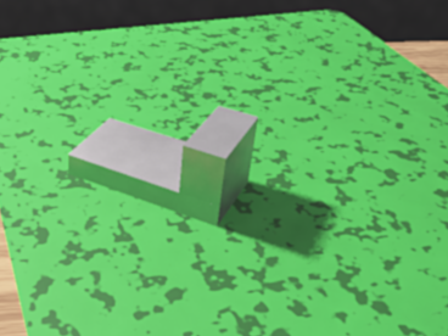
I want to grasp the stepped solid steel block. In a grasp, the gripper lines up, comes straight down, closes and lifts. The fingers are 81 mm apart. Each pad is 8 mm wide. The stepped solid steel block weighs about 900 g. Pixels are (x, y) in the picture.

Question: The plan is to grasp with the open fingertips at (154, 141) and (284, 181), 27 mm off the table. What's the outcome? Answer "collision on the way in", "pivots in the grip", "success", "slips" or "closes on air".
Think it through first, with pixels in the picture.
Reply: Way in: clear.
The fingers overlap it by 20 mm from their tips.
Width at the pads: 25 mm
Once gripped, the pads press on it head-on.
Weight: about 900 g
Center of mass: (179, 163), 24 mm horizontally from the middle of where it's gripped
The pads can hold that.
Answer: success
